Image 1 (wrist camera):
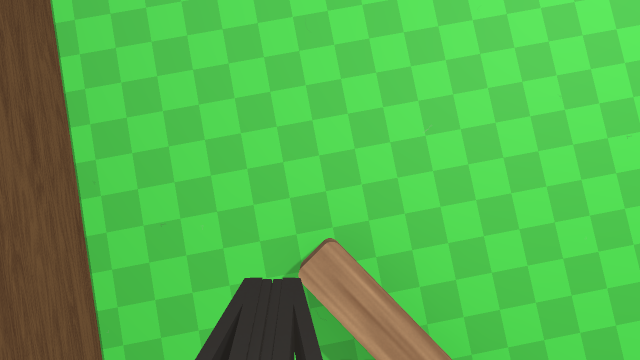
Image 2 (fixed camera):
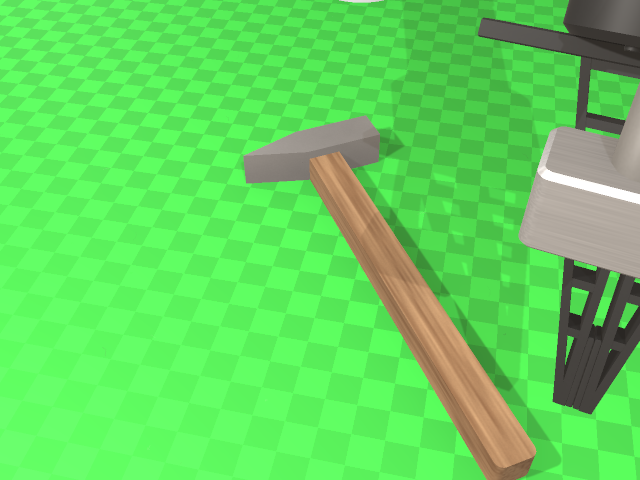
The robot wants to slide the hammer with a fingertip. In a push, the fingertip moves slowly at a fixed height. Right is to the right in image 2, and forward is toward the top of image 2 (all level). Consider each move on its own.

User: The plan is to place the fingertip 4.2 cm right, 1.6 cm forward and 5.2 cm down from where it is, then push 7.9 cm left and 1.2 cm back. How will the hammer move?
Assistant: It slides, and turns clockwise by about 10° (seen from above).

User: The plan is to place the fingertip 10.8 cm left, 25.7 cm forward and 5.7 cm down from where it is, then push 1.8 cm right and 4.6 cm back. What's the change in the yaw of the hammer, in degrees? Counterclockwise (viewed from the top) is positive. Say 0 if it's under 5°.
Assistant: 0
